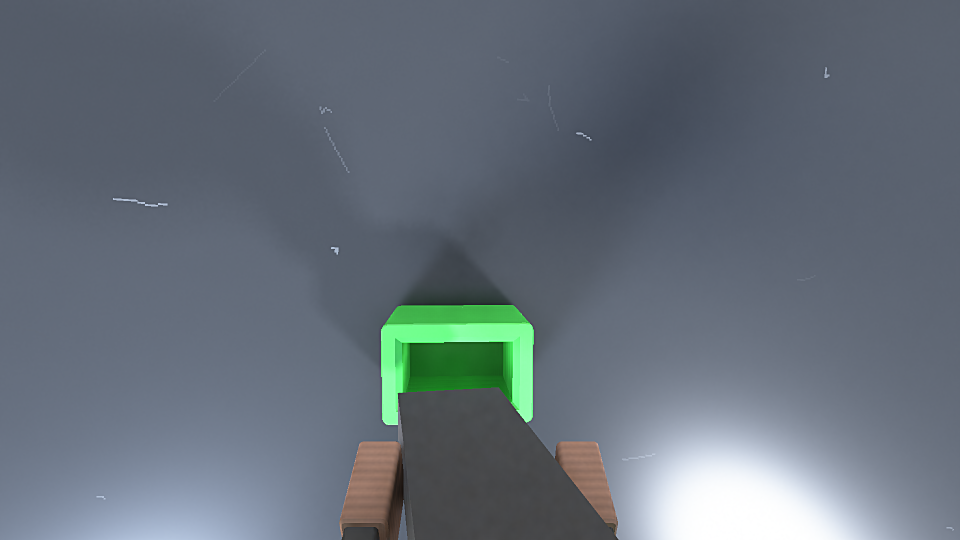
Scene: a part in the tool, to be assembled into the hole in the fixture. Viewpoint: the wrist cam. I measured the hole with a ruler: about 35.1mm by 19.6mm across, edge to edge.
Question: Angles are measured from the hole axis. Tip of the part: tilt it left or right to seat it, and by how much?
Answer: Right by 7°
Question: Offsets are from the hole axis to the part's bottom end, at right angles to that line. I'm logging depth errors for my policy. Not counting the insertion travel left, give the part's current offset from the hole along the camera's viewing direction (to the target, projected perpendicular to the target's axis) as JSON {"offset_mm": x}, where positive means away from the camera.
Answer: {"offset_mm": 6}
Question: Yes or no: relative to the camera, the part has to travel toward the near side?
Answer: Yes
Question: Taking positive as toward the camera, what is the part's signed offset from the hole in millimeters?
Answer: -6 mm
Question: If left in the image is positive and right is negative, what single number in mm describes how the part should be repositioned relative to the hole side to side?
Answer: -3 mm
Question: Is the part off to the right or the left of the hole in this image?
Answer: The left
